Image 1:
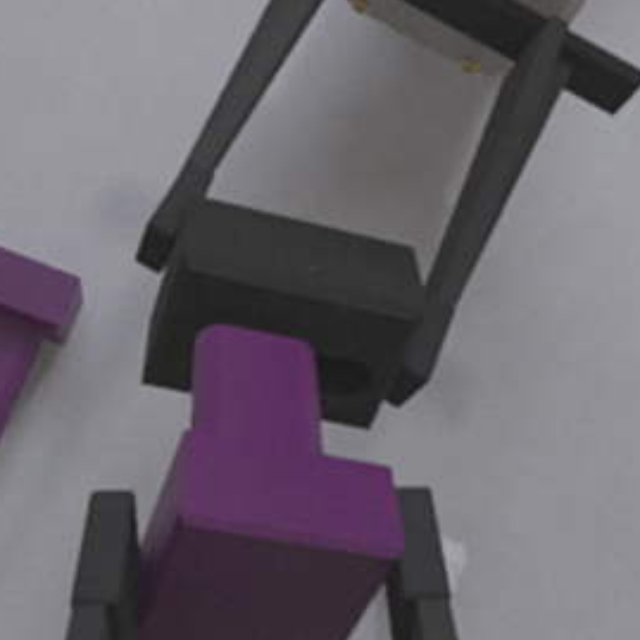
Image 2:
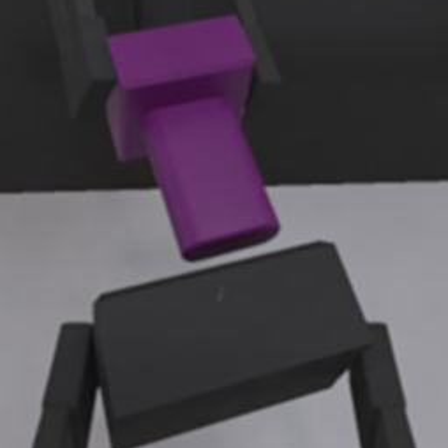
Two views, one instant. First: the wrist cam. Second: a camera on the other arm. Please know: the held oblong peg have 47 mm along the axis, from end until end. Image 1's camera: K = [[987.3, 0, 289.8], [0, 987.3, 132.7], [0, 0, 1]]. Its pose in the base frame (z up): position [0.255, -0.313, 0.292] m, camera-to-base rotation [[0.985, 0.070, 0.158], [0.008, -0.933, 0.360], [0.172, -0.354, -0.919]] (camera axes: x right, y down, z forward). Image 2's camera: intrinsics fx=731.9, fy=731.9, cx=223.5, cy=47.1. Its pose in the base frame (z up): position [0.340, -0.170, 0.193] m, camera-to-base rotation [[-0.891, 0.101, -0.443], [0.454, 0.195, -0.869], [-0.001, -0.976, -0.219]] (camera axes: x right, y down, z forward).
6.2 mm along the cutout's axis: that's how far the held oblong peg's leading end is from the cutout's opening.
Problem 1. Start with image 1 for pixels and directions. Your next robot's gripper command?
Tilt the held oblong peg's rear end 3 degrees nearer to the camera, pivoting on its leading end. Move the held oblong peg 10 mm to the right and 13 mm further from the camera. Then push it straight in.
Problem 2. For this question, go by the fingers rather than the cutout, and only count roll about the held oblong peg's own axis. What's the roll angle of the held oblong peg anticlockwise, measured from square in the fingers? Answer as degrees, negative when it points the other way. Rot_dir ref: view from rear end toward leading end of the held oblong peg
-17
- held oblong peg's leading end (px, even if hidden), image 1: (255, 349)
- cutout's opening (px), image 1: (314, 376)
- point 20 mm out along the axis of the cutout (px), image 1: (321, 461)
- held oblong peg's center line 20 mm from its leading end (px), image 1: (257, 442)
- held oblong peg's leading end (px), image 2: (232, 244)
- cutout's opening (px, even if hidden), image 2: (168, 307)
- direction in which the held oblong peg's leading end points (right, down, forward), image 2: [0.32, 0.74, -0.59]
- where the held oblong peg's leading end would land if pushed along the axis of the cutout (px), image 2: (242, 274)
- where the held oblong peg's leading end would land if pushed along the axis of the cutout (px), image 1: (255, 324)
